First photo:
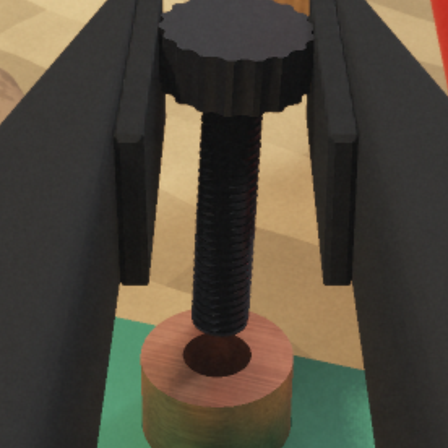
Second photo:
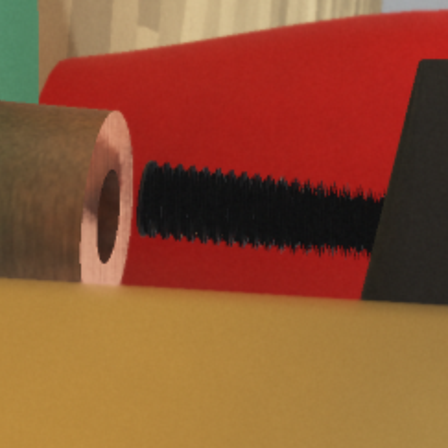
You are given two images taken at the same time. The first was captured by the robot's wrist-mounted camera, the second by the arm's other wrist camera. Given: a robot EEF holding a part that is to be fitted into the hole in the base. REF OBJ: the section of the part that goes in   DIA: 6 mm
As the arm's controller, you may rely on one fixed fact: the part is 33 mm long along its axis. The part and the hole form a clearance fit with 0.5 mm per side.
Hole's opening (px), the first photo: (217, 354)
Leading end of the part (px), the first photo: (219, 320)
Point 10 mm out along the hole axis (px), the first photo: (217, 273)
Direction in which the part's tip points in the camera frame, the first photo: [-0.05, 0.89, 0.45]
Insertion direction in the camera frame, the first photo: [-0.01, 0.89, 0.46]
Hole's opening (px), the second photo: (108, 216)
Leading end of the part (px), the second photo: (144, 198)
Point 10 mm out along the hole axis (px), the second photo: (246, 228)
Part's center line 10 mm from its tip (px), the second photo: (278, 213)
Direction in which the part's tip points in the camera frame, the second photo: [-0.99, -0.11, -0.07]
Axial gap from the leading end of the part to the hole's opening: 0.19 cm
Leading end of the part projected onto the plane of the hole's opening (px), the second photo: (118, 196)
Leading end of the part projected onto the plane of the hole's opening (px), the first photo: (219, 335)
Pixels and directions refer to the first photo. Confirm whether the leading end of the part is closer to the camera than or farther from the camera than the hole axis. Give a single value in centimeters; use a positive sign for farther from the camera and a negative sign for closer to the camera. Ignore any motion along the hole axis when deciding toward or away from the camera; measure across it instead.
+0.30
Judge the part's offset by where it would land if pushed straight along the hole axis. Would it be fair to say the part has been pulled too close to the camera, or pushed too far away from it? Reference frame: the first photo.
pushed
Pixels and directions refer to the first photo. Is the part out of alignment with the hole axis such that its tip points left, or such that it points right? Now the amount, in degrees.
2.3 degrees left
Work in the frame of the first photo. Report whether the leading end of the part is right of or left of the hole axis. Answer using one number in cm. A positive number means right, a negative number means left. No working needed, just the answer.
+0.02
